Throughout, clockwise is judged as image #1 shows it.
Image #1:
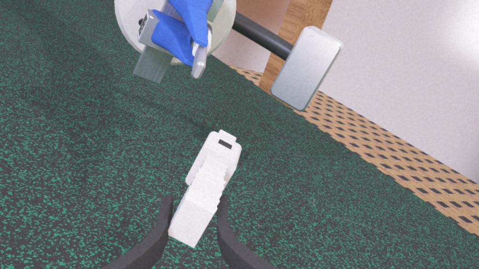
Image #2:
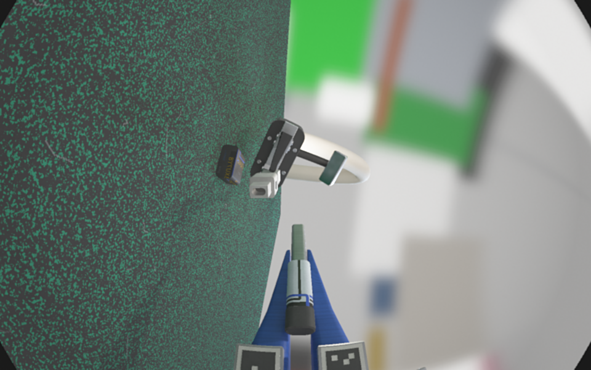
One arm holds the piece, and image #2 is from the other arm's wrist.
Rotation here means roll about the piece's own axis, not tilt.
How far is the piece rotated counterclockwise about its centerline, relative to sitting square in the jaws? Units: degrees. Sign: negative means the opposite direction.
-27
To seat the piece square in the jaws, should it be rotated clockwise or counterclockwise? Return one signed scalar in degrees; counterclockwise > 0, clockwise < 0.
27
